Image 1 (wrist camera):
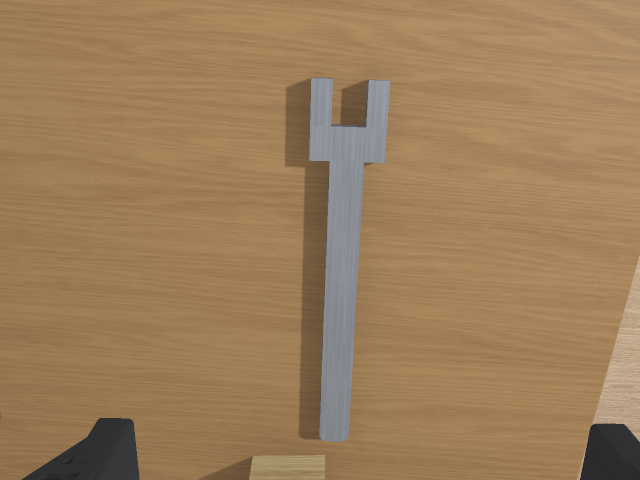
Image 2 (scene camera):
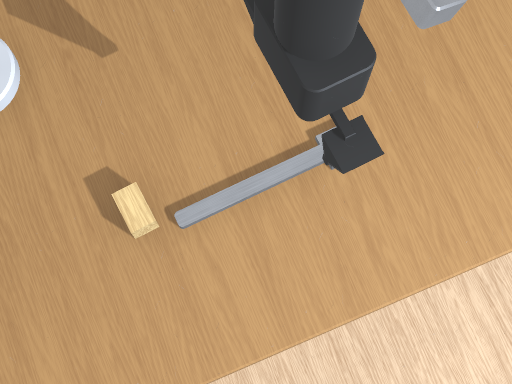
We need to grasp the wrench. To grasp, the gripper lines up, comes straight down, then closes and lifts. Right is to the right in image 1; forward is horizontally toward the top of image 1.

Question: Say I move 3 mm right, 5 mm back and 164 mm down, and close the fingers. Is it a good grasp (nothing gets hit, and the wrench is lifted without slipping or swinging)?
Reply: Yes.

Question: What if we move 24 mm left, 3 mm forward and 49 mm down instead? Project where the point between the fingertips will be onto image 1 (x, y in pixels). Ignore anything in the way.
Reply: (264, 327)

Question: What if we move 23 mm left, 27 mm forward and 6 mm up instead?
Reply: (238, 349)

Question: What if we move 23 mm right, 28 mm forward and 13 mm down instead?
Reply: (468, 301)
